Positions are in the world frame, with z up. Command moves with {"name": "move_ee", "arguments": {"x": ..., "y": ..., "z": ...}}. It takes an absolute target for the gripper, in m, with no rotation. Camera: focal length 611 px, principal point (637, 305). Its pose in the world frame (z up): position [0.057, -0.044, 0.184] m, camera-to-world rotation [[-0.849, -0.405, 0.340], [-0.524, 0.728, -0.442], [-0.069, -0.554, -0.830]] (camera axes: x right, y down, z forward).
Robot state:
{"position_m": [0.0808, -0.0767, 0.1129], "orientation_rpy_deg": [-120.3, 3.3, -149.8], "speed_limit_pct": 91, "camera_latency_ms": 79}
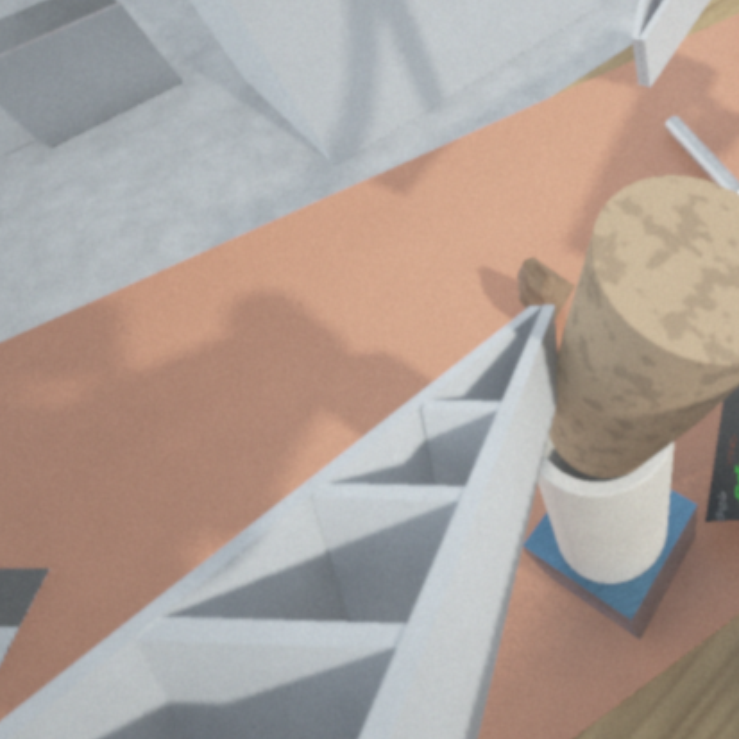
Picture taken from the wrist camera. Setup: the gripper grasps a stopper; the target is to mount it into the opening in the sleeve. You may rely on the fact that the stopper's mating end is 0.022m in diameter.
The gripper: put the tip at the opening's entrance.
{"name": "move_ee", "arguments": {"x": 0.0857, "y": -0.0798, "z": 0.0992}}
